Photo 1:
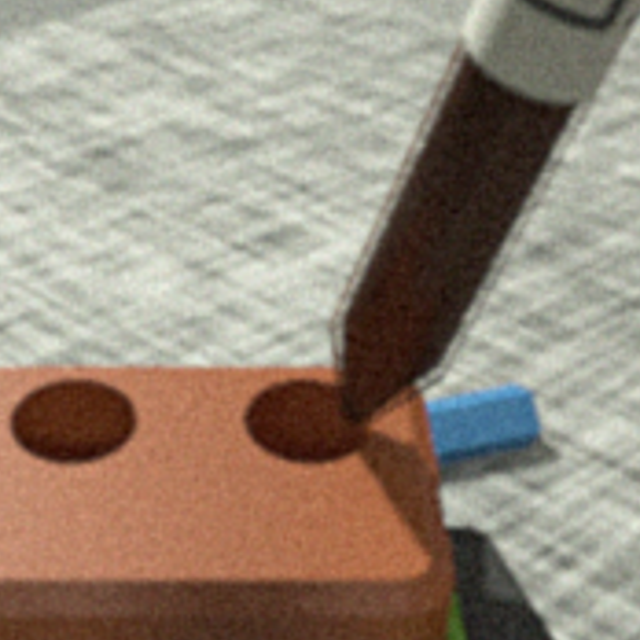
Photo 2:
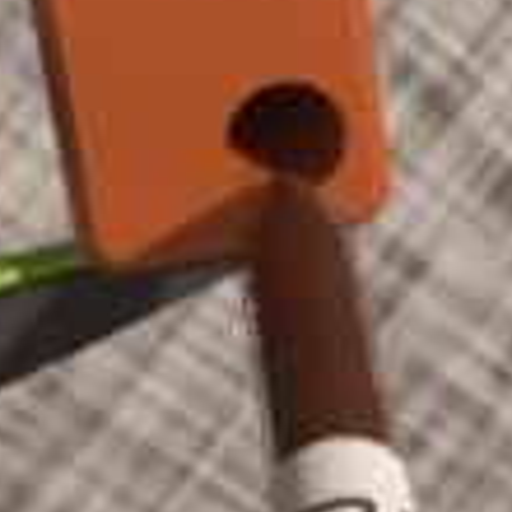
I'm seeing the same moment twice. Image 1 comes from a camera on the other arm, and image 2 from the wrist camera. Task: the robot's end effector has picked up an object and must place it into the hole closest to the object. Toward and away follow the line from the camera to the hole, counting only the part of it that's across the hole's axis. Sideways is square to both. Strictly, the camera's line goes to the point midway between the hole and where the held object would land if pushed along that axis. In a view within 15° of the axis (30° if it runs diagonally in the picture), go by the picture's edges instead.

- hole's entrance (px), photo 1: (308, 420)
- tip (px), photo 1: (352, 419)
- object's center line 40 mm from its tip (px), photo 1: (533, 55)
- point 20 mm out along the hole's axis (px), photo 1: (317, 237)
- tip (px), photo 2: (284, 182)
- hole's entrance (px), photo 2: (286, 139)
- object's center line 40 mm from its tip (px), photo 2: (338, 489)
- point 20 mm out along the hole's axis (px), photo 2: (323, 219)
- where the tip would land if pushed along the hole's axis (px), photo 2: (282, 178)
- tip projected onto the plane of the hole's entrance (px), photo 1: (351, 427)
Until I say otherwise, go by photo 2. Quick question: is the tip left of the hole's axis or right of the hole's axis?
left
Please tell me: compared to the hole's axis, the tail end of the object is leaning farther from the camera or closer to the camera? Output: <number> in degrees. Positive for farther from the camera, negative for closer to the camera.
14
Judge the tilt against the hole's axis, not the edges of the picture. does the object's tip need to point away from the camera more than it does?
yes
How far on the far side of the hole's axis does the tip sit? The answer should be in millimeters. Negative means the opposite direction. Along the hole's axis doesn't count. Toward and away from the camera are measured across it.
3.4
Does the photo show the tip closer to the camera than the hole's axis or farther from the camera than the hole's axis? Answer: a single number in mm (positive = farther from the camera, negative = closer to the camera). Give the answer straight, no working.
3.4
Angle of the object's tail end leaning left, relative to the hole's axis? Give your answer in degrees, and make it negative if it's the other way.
8
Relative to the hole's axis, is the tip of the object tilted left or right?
right
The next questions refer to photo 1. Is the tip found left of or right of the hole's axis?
right
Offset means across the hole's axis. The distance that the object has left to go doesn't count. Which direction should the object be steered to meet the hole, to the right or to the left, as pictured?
It should be steered to the left.
